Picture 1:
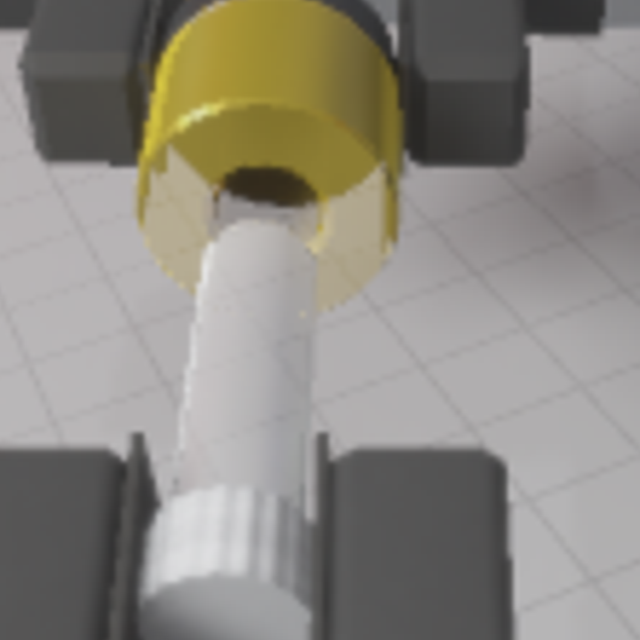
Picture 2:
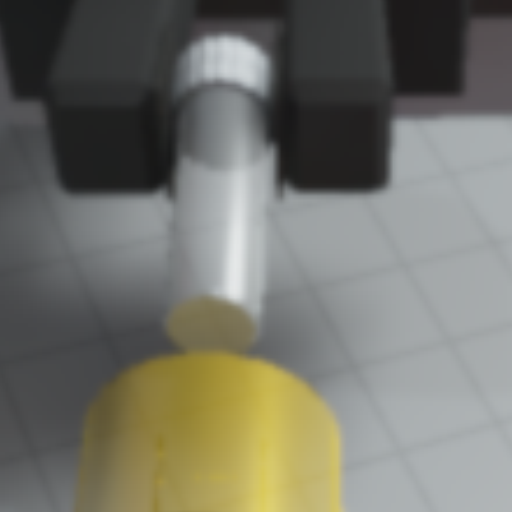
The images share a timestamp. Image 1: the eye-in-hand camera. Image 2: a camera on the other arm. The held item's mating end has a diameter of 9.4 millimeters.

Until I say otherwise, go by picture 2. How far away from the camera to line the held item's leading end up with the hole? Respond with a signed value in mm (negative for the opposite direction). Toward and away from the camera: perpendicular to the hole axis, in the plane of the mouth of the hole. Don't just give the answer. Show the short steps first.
Picture 2: tip at x=211, y=329, hole at x=213, y=440
Picture 1: tip at x=261, y=263, hole at x=268, y=218
Let g be the gap along the axis, d the offset away from picture 2's camera, and s the offset to the right in picture 2
s ≈ -0.7 mm
In picture 2 it looks 10.5 mm out along the axis: 0.76 g - 0.65 d = 10.5
In picture 1 it looks 3.7 mm out along the axis: 0.59 g + 0.78 d + 0.21 s = 3.7
Solving: g = 11.0 mm, d = -3.4 mm
=> +3.4
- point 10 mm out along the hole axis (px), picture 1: x=261, y=289
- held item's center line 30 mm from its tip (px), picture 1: x=235, y=535
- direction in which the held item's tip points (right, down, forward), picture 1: [-0.02, -0.75, 0.66]
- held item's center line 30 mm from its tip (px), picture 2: x=222, y=132
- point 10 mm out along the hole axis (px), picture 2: x=217, y=361
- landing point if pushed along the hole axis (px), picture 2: x=207, y=415
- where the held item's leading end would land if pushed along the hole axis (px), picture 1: x=268, y=185
